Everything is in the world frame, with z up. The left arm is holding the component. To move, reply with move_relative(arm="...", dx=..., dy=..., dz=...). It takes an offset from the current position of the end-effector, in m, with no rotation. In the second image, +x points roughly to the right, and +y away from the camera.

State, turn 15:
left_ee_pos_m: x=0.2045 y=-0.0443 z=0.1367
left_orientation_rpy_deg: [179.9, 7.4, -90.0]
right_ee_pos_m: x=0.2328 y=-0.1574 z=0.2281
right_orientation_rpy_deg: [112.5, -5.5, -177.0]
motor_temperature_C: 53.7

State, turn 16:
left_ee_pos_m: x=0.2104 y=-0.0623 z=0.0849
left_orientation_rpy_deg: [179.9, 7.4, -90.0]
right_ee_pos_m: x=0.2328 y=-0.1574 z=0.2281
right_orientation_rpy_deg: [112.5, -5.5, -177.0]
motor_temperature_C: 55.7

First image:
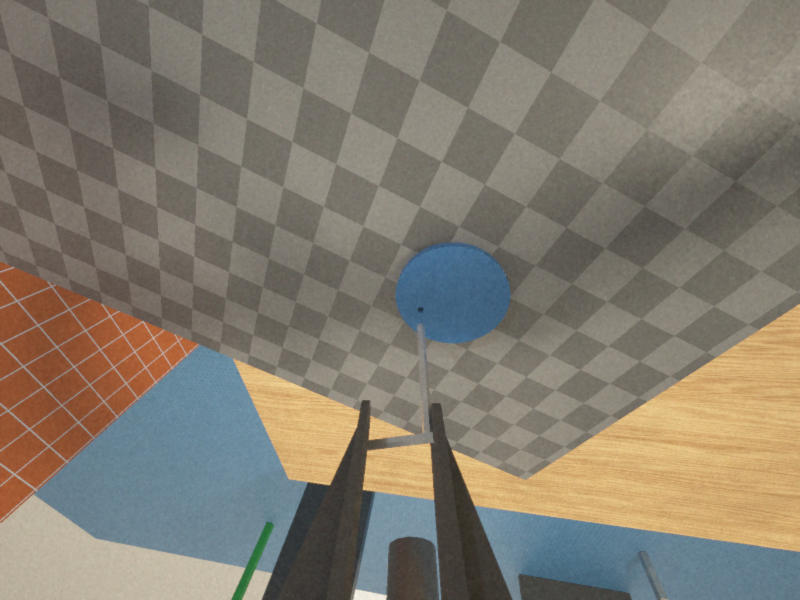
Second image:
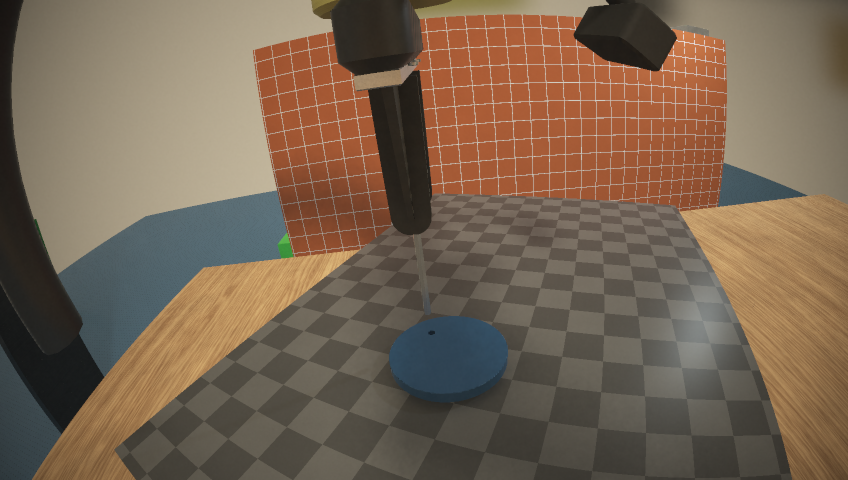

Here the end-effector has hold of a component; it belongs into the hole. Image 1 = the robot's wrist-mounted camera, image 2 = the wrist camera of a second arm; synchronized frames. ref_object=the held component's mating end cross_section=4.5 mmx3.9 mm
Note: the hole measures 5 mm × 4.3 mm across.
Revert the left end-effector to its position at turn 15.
move_relative(arm="left", dx=-0.0059, dy=0.0180, dz=0.0518)
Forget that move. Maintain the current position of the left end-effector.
move_relative(arm="left", dx=0.0000, dy=0.0000, dz=0.0000)
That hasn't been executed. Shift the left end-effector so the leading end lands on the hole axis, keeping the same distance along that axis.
move_relative(arm="left", dx=0.0007, dy=0.0014, dz=0.0000)
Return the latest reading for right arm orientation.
[112.5, -5.5, -177.0]
